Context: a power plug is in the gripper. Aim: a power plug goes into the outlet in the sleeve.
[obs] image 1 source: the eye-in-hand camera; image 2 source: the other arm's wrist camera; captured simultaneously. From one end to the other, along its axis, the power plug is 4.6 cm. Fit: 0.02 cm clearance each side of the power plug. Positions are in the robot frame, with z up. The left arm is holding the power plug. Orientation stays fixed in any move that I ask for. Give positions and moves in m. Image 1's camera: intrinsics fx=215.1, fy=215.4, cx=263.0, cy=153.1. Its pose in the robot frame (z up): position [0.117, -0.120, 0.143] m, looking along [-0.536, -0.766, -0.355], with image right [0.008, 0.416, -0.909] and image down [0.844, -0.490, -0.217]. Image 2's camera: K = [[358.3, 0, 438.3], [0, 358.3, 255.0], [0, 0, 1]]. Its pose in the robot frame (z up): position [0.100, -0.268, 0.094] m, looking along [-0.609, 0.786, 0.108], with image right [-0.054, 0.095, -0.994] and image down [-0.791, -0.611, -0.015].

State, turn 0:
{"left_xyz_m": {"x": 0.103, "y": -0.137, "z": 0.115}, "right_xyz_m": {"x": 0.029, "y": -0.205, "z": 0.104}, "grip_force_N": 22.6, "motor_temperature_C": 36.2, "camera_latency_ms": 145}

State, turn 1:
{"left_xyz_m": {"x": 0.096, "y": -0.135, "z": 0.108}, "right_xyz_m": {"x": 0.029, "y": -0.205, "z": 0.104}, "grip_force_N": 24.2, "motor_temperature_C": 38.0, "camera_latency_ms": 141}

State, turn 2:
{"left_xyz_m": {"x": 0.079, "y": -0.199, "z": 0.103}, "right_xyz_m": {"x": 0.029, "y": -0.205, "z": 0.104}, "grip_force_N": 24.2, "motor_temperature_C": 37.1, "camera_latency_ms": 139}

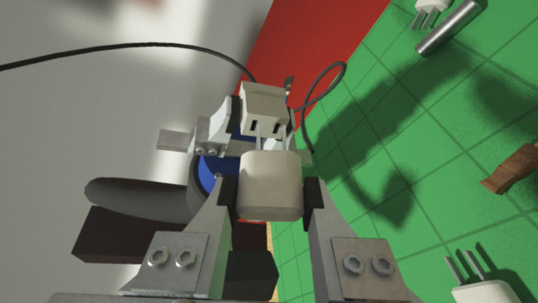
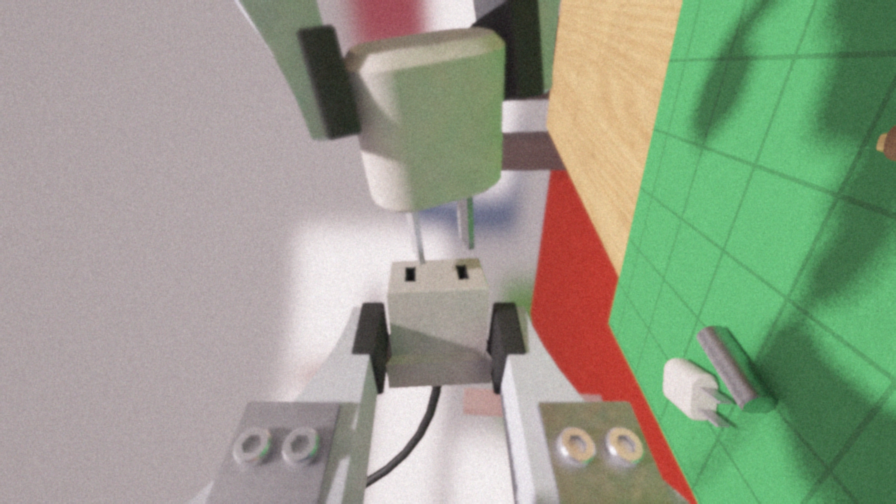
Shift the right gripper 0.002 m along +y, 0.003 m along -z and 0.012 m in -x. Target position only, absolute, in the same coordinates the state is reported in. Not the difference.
{"x": 0.017, "y": -0.203, "z": 0.101}
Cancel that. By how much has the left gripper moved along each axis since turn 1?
{"x": -0.017, "y": -0.064, "z": -0.005}
